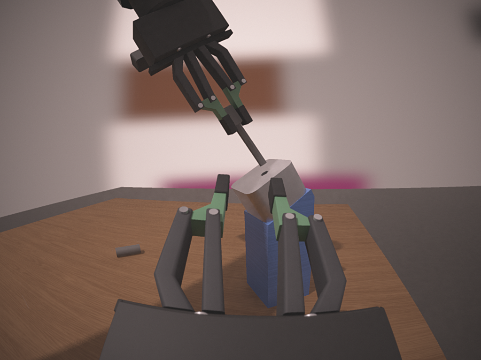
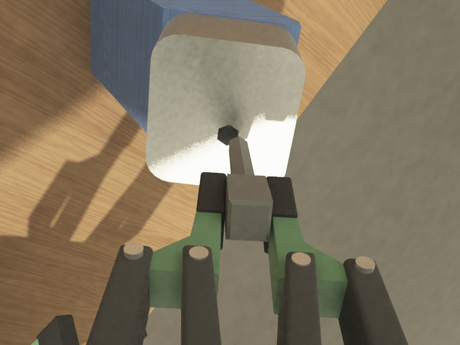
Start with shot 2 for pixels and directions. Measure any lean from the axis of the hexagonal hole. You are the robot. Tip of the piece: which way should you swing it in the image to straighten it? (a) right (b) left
a
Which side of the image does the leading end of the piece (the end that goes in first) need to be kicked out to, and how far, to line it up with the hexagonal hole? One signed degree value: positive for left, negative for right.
-2°
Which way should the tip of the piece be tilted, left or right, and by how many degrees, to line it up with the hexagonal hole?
Right, 2 degrees
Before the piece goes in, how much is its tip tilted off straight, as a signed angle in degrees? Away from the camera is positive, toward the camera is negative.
+10°
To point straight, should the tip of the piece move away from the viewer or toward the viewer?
toward
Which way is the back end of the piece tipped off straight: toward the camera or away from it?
The back end is tipped toward the camera.
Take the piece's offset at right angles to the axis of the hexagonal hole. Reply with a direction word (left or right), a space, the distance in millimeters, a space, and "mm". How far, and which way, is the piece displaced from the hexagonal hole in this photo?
right 4.0 mm
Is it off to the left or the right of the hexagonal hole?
right
